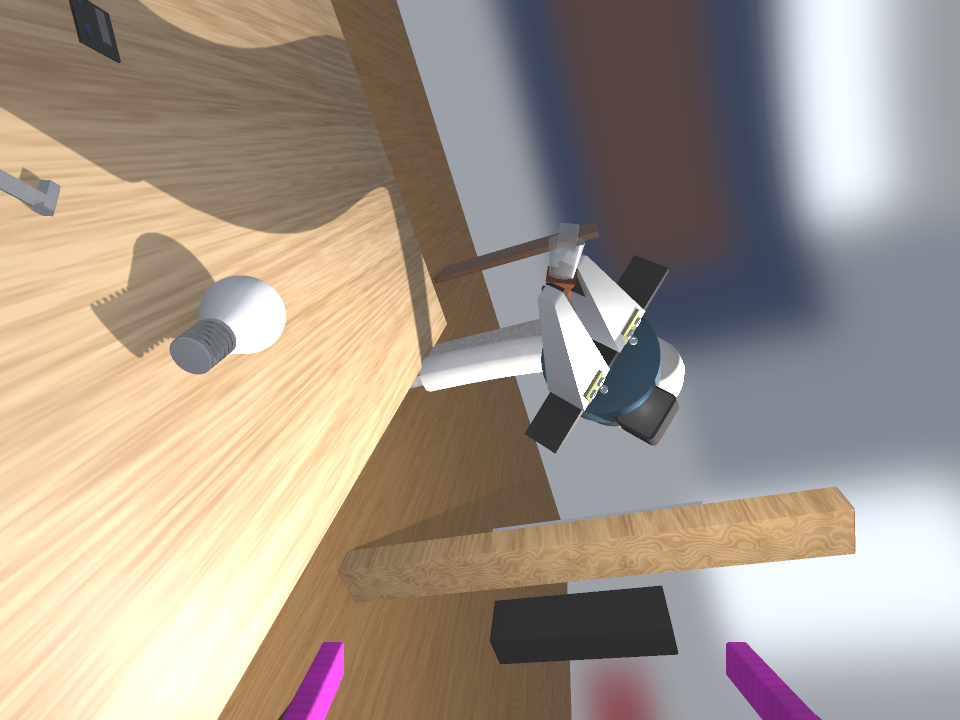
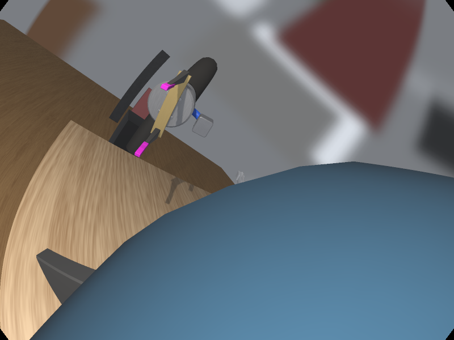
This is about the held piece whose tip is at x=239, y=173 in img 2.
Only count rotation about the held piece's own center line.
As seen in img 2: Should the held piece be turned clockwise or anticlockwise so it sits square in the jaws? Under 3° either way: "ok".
anticlockwise
